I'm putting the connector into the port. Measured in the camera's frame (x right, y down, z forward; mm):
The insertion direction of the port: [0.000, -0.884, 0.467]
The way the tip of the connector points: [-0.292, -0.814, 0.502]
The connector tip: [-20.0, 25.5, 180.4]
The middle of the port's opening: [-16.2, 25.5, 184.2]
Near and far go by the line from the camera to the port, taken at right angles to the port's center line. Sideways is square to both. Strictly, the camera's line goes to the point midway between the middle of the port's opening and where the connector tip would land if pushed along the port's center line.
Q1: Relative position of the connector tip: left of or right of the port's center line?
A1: left
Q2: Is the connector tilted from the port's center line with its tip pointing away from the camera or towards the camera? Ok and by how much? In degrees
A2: 6 degrees away
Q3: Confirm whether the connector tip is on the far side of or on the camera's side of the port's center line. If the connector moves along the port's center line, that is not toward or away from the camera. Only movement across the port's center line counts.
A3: camera's side
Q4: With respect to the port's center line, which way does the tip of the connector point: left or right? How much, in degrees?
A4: 16 degrees left
